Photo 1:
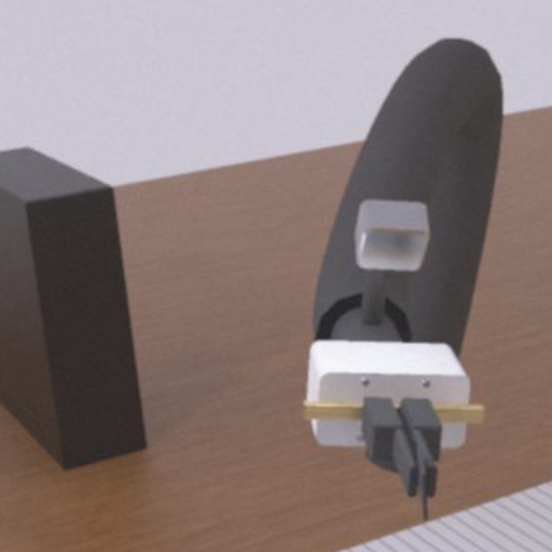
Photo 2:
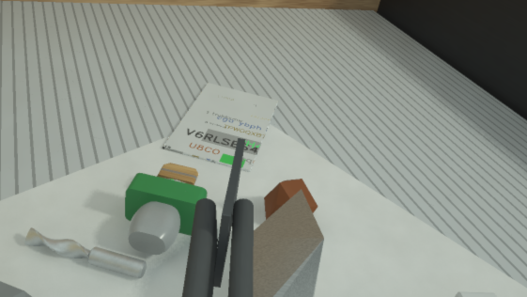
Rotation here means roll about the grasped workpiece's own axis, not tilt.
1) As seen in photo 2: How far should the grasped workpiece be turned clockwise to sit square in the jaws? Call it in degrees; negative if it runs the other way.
-7.4

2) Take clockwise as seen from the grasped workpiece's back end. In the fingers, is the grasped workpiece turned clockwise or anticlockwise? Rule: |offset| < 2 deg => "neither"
clockwise

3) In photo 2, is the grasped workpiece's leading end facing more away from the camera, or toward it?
away

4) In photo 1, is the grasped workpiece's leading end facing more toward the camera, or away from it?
toward

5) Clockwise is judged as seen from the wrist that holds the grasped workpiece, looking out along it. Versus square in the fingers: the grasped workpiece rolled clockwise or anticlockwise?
clockwise
